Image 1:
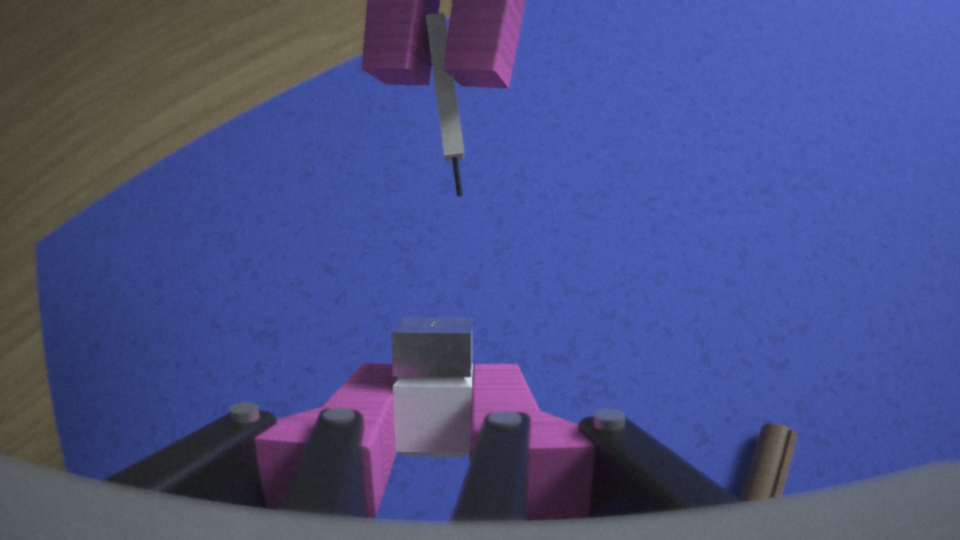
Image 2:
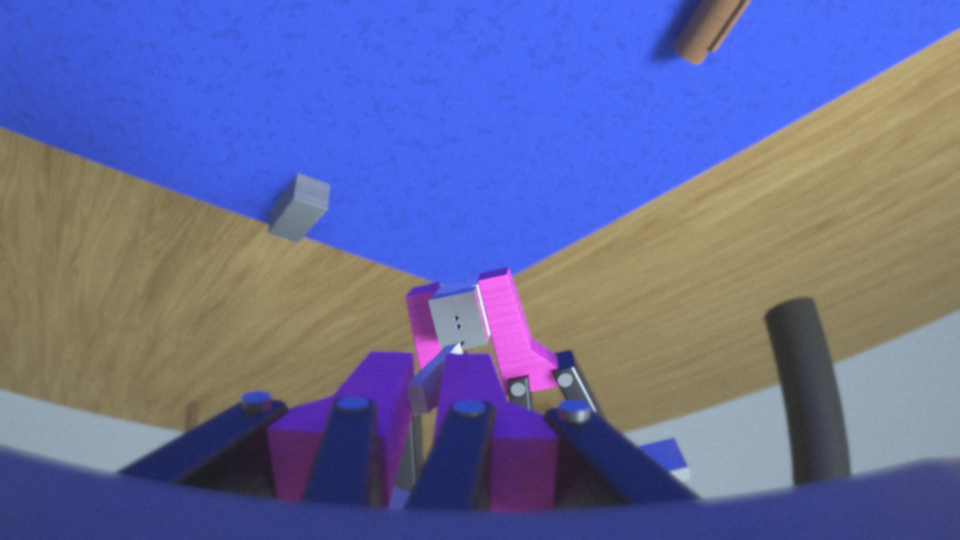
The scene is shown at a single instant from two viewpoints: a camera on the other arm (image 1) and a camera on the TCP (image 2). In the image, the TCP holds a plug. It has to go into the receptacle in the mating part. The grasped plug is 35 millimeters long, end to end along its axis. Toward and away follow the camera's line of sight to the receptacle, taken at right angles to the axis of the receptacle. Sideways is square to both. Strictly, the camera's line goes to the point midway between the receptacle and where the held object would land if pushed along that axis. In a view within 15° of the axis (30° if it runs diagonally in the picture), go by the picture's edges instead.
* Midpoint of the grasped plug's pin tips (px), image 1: (459, 195)
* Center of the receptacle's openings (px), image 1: (434, 324)
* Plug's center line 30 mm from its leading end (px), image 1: (438, 40)
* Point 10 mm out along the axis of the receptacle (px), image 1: (434, 270)
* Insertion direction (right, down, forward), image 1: [0.00, 1.00, 0.08]
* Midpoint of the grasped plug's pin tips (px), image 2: (464, 347)
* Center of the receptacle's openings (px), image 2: (457, 322)
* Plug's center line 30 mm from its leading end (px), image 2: (424, 391)
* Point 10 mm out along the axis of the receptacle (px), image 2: (452, 331)
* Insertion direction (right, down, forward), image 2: [0.10, -0.15, 0.98]
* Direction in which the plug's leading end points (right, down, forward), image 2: [0.23, -0.16, 0.96]
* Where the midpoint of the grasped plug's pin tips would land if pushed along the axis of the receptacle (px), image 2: (474, 323)
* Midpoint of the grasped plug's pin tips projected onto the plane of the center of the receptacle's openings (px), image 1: (460, 325)
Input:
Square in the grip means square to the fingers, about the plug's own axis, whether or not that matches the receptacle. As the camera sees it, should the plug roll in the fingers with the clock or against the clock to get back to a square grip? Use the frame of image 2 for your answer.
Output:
with the clock
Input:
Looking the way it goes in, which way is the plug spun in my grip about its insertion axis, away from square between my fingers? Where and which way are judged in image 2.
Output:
Counterclockwise
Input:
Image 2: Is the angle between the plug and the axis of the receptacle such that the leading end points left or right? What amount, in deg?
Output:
Right, 7°
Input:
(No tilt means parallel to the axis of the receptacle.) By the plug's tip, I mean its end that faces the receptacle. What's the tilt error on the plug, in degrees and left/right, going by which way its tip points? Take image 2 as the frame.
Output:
7° right
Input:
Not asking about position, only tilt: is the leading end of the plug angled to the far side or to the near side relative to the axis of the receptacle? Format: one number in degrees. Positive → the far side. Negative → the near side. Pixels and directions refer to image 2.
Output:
-4
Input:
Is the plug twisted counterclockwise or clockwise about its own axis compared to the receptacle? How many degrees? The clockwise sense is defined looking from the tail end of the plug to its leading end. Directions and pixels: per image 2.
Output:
Counterclockwise, 3°
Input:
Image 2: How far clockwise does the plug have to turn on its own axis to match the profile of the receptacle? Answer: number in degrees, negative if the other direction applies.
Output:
3
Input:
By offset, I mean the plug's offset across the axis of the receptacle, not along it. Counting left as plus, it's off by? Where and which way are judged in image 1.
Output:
-4.6 mm
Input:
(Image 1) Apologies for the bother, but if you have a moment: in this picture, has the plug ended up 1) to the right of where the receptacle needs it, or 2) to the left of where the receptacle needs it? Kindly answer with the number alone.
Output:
1
